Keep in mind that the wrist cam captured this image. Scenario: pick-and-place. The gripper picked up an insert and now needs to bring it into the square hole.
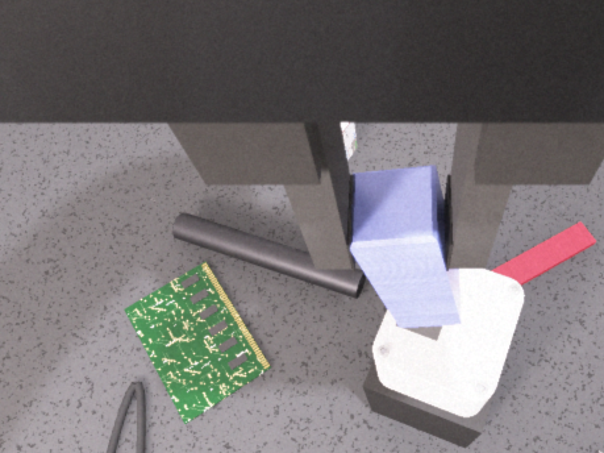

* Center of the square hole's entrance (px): (423, 313)
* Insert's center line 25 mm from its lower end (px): (417, 267)
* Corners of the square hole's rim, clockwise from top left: (410, 286), (452, 301), (437, 341), (394, 325)
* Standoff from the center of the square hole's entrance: 66.6 mm
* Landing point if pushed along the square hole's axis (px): (424, 350)
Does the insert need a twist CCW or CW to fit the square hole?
It needs a 21° twist CW.
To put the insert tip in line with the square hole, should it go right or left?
Left
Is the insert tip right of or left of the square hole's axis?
Right
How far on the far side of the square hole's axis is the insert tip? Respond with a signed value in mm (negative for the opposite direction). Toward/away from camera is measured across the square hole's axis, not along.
-16.8
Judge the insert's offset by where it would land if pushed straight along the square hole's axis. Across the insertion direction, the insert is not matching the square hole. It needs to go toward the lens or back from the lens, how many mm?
Back from the lens, 16.8 mm.
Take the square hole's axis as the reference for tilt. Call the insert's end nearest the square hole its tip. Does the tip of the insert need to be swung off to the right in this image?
No.
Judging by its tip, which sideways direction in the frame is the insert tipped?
Right
